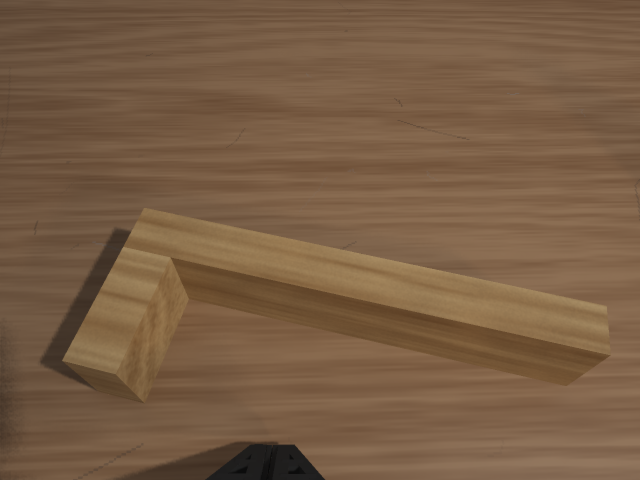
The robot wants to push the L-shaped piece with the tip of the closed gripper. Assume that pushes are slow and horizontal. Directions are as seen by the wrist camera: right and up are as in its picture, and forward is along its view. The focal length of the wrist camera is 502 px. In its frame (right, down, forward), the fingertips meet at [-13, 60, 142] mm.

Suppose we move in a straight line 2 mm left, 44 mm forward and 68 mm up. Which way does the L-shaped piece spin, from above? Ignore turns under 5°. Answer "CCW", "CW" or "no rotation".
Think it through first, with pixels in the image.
The push goes from [272, 451] to [279, 216].
In the image, it goes mostly up.
The center of mass is at [311, 302]. Projected to the push's height, it's at [311, 312].
The push's line passes left of the center of mass.
Pushing up, left of the center of mass, turns it clockwise.
Answer: CW
